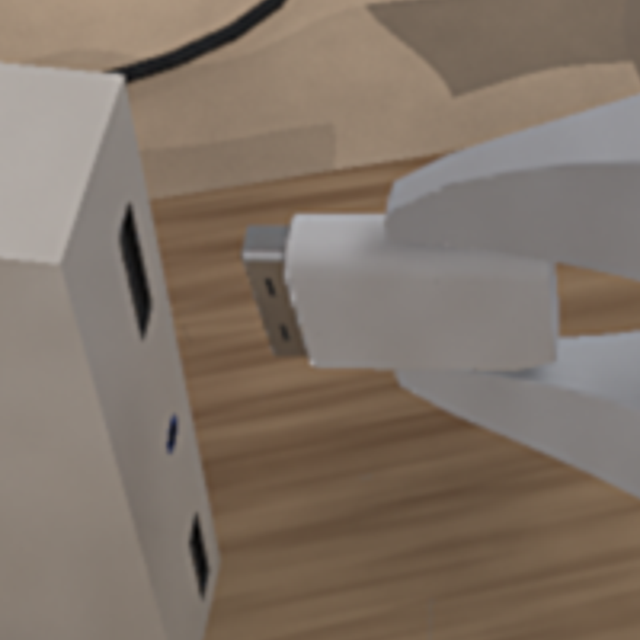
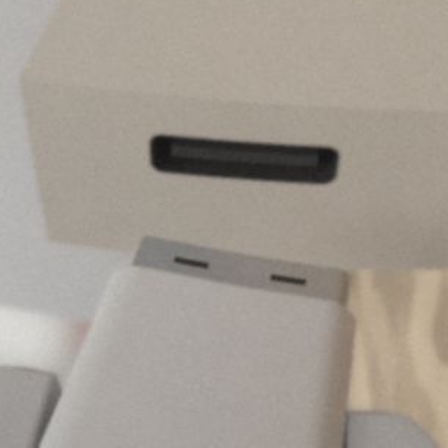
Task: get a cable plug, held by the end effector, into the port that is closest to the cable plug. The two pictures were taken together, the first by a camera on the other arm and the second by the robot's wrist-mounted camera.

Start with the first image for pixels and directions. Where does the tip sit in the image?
(261, 292)
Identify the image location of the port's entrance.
(136, 273)
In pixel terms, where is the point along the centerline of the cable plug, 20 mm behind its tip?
(398, 294)
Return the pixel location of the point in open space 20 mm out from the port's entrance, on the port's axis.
(272, 287)
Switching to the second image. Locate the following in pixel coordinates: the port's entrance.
(243, 160)
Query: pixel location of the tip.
(243, 270)
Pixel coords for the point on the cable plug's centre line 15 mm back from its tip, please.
(215, 375)
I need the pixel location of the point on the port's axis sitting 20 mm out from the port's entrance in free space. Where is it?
(232, 278)
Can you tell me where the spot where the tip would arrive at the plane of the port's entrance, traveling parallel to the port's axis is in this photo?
(251, 163)
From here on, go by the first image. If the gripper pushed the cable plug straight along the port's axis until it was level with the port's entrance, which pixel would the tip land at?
(136, 280)
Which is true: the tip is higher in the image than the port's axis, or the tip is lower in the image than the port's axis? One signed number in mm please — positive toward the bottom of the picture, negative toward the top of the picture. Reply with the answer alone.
1.0
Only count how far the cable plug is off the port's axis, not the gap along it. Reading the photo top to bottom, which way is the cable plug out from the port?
Toward the bottom
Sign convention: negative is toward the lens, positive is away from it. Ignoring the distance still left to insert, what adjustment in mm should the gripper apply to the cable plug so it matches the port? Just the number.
-0.6
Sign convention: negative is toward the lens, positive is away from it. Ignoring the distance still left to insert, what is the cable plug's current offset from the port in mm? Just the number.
0.6
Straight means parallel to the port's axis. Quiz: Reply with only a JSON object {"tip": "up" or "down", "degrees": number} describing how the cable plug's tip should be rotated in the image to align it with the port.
{"tip": "up", "degrees": 5}
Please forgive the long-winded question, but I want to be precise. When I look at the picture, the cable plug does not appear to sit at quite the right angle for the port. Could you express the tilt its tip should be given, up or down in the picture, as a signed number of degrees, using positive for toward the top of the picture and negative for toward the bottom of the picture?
+5°
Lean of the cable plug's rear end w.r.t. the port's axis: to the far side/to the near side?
Near side
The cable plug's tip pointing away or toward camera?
away
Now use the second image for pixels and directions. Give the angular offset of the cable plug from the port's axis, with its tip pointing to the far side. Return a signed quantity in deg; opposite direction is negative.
1
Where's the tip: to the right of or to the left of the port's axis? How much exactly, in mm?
Right, 1.1 mm
